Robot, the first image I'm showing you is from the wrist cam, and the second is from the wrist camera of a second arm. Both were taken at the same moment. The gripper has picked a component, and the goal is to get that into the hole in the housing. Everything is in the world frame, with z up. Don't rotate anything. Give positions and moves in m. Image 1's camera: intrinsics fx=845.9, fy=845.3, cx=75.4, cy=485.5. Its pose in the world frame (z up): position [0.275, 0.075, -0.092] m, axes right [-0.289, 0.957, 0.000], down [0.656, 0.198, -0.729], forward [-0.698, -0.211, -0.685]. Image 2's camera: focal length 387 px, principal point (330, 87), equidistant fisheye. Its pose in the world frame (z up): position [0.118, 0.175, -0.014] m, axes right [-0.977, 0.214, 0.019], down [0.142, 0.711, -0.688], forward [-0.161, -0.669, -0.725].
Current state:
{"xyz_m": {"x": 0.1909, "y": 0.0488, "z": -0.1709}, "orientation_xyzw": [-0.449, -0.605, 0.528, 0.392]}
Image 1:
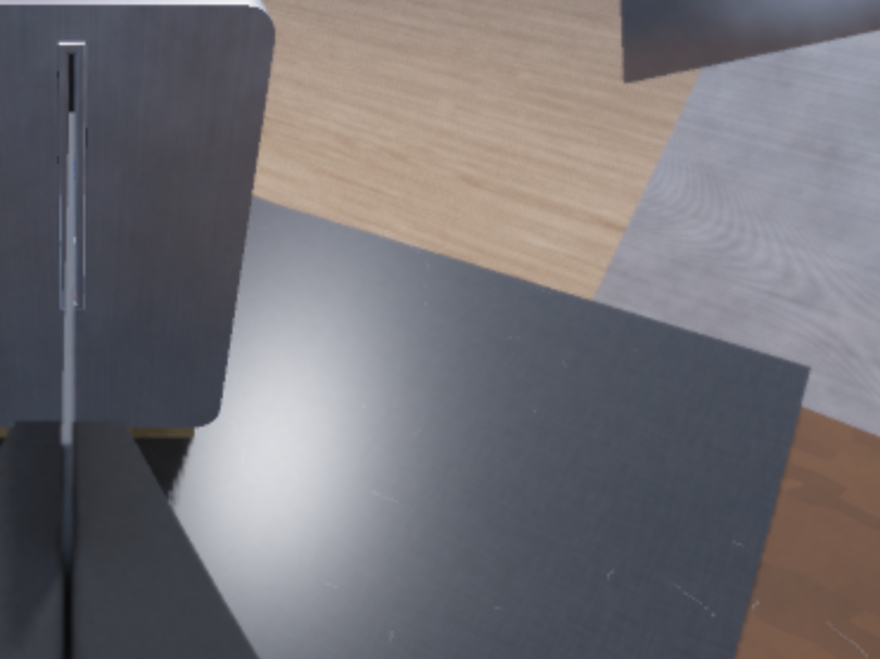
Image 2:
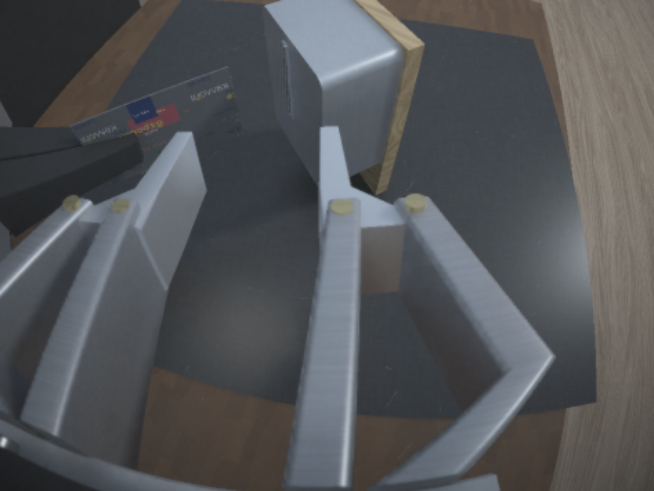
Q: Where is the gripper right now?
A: {"x": 0.1909, "y": 0.0488, "z": -0.1709}
